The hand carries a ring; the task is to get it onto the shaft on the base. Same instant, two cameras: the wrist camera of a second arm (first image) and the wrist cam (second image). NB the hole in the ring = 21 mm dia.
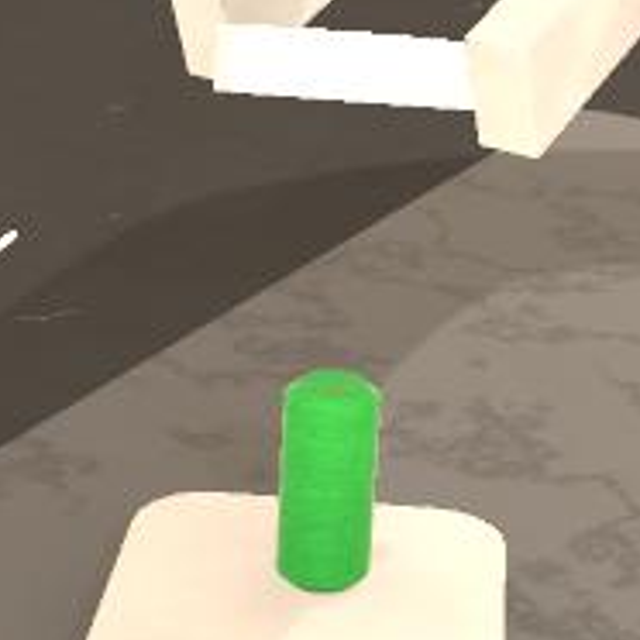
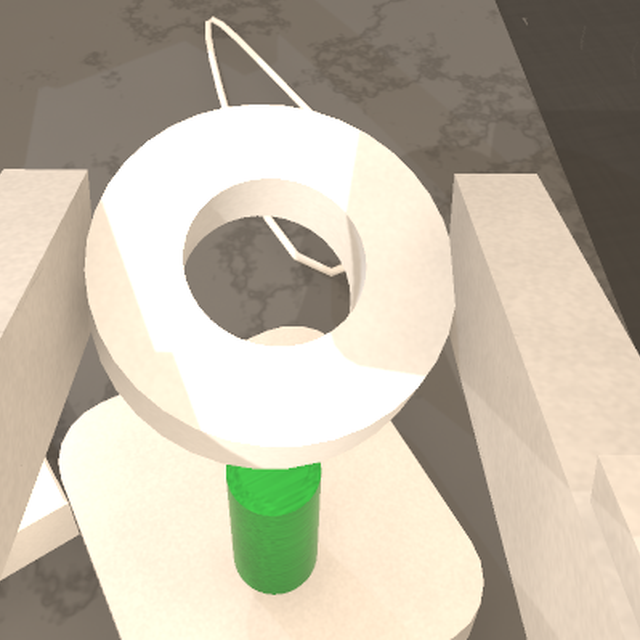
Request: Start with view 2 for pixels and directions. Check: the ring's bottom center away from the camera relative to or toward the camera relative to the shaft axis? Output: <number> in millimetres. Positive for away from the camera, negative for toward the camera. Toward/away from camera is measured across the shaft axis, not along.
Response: -2

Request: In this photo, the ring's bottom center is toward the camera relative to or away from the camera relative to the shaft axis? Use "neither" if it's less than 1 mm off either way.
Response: Toward

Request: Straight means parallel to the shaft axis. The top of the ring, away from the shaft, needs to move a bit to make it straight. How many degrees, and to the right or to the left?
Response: 7° to the left

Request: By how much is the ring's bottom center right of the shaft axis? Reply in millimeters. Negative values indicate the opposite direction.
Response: 0

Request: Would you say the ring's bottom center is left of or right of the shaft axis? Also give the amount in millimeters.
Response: 0 mm

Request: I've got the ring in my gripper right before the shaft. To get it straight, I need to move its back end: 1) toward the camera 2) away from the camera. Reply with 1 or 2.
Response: 2

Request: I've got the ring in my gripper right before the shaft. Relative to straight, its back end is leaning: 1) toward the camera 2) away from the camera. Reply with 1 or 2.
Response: 1

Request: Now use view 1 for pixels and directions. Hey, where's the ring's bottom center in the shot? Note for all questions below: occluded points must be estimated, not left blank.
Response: [357, 101]

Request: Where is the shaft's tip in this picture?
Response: [333, 384]

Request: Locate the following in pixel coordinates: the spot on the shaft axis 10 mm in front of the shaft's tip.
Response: [336, 325]

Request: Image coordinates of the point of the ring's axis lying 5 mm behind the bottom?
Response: [359, 67]

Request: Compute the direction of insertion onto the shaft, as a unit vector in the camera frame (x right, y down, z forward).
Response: [-0.09, 0.93, 0.36]

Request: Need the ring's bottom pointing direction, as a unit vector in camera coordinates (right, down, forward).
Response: [-0.07, 0.99, 0.08]

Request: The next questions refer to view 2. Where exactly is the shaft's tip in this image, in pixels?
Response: [273, 463]

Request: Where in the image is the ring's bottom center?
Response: [266, 292]

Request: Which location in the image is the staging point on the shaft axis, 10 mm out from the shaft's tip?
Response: [272, 430]

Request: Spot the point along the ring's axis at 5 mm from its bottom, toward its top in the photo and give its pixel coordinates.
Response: [271, 274]

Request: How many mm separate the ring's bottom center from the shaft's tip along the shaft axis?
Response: 45 mm

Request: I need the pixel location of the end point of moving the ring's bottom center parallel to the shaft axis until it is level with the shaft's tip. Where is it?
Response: [271, 473]

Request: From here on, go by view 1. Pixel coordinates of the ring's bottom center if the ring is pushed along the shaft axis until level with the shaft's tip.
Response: [341, 381]

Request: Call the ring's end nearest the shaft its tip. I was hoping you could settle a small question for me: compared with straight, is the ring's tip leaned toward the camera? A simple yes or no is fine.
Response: Yes

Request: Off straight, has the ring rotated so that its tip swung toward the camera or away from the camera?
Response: Toward the camera

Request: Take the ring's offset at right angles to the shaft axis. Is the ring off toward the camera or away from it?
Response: away

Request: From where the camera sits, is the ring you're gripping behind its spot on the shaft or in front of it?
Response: Behind

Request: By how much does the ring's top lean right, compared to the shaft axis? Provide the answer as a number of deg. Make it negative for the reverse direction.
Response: 0
